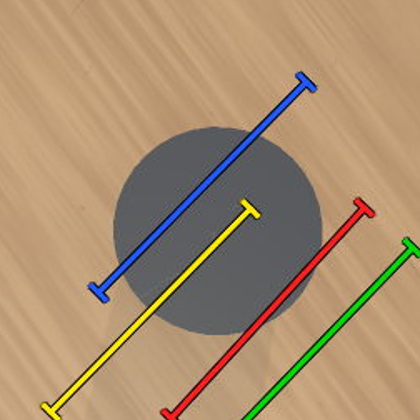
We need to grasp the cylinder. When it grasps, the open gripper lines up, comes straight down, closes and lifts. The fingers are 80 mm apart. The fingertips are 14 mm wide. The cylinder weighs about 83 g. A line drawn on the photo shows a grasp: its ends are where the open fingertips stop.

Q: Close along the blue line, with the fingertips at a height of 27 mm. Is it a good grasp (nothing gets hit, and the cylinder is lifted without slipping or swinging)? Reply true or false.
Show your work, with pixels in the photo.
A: Open fingertips: [98, 292] and [306, 82]
Way in: clear.
The fingers overlap it by 22 mm from their tips.
Width at the pads: 47 mm
Once gripped, the pads press on it about 10° from head-on.
Weight: about 83 g
Center of mass: [212, 238], 11 mm horizontally from the middle of where it's gripped
The pads can hold that.
Answer: true
